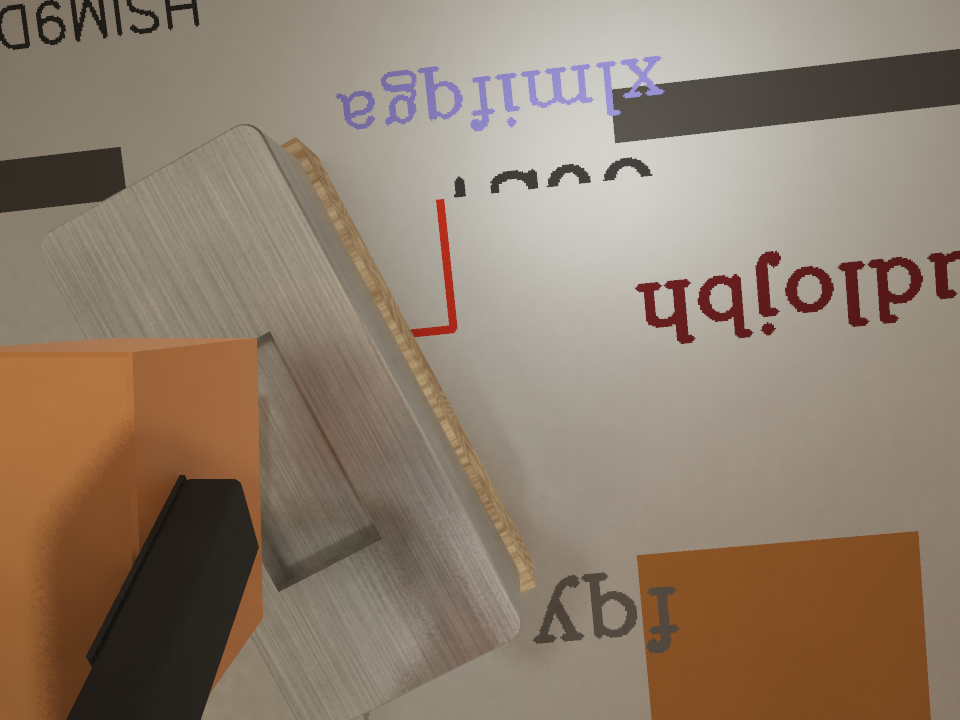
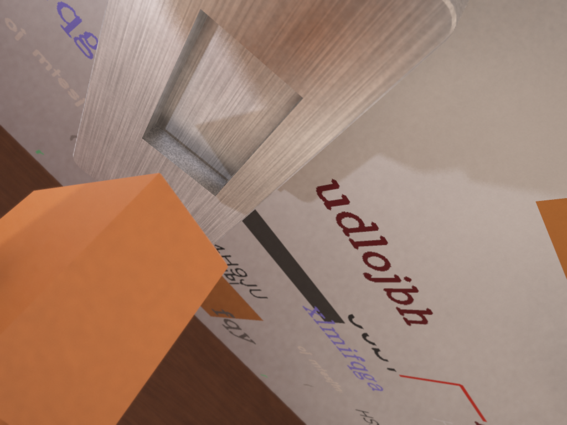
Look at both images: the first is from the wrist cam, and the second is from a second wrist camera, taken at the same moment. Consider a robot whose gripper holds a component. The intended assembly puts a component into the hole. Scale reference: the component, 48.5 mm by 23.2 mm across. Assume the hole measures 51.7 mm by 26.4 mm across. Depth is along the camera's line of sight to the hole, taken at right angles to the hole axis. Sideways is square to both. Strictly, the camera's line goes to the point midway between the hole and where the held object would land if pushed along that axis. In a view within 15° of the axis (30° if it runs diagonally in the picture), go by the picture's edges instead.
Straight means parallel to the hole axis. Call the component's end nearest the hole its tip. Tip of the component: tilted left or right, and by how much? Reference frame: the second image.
Right by 2°

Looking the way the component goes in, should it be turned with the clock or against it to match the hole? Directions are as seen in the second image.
Against it

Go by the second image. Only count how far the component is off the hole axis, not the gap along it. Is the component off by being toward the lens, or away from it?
Away from the lens, 5.1 mm.

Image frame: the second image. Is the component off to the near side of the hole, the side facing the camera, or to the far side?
far

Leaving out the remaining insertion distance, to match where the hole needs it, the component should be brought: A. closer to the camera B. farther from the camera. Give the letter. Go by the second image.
A
